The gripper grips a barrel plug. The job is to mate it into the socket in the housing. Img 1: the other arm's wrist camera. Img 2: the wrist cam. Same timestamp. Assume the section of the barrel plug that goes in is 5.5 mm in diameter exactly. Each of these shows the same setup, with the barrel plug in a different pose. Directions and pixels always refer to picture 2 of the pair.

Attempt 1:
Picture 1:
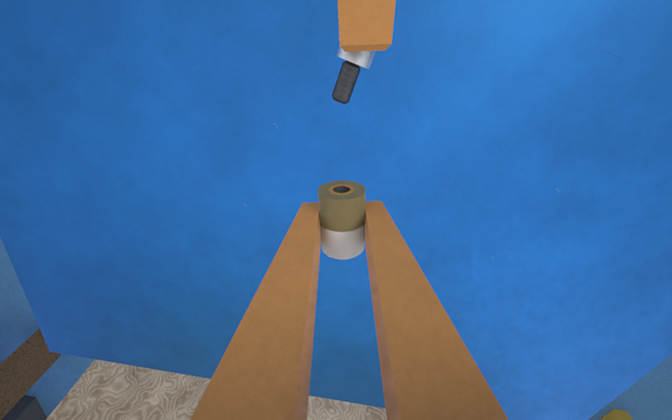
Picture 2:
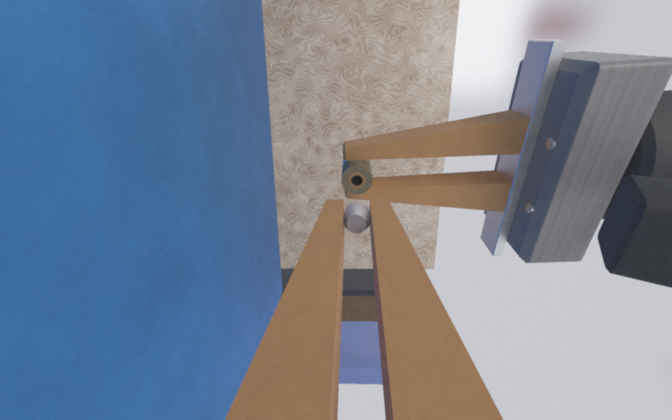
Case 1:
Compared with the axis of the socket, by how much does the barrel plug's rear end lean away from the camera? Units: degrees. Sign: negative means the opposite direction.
-22

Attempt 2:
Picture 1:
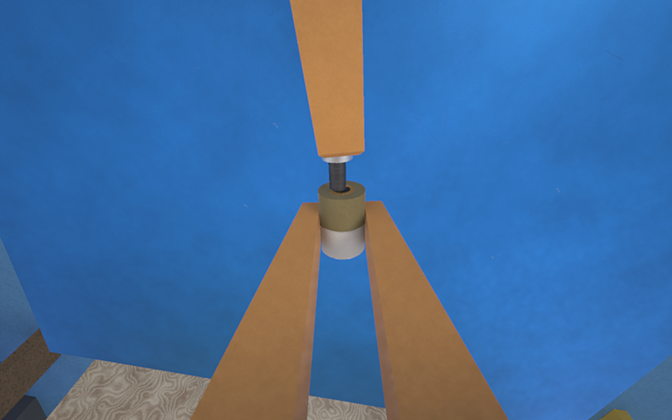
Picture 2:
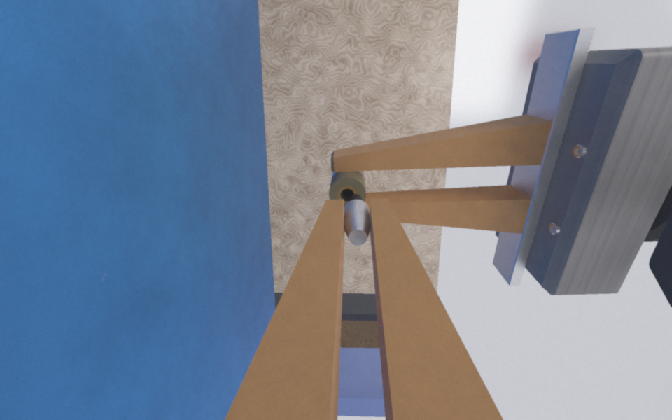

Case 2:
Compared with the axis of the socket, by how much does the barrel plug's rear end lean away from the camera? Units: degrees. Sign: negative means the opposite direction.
0

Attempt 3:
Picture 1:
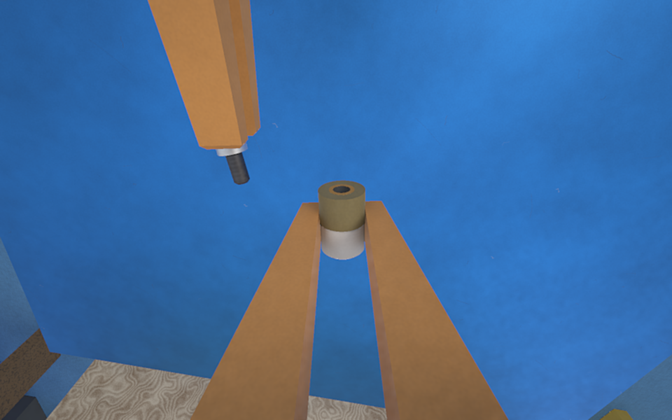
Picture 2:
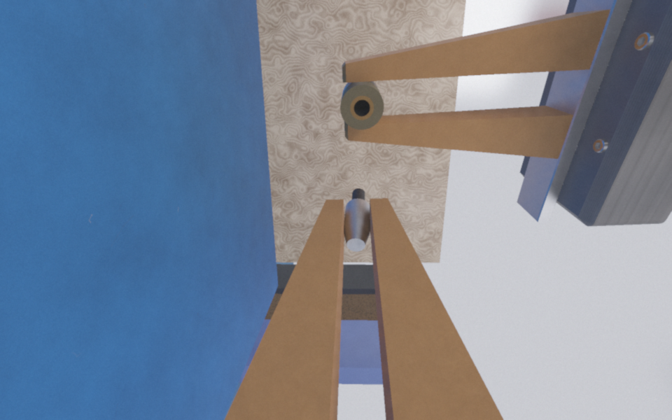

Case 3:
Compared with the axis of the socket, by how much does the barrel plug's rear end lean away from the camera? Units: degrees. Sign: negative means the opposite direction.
8

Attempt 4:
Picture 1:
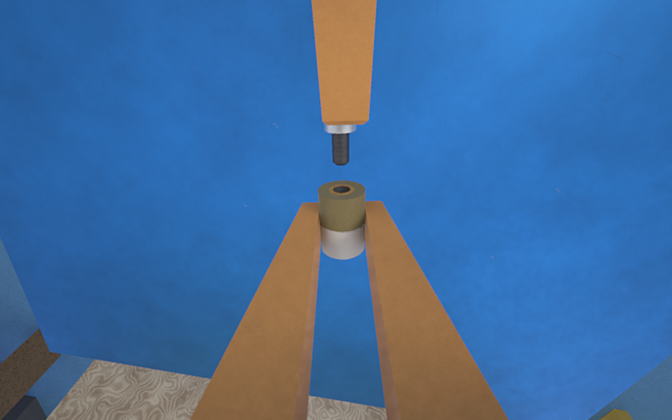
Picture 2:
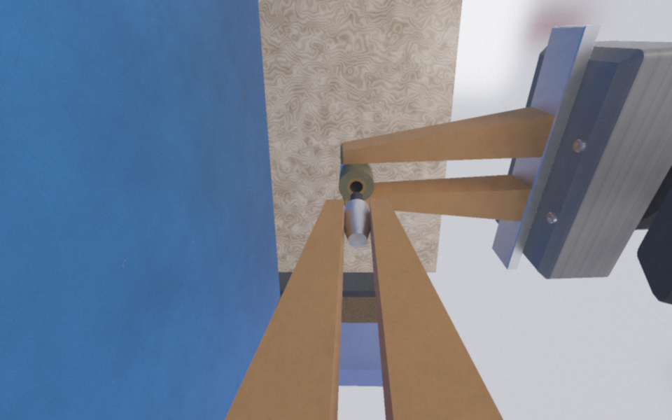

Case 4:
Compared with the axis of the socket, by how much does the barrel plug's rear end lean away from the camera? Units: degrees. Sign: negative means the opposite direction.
0

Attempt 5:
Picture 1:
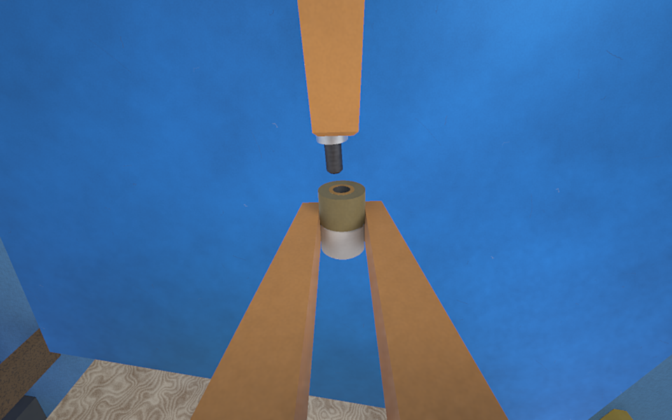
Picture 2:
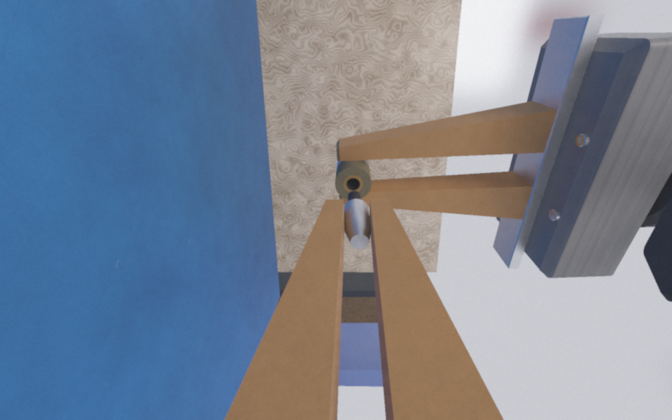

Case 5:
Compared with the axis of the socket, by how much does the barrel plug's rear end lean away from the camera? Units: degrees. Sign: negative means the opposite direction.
2
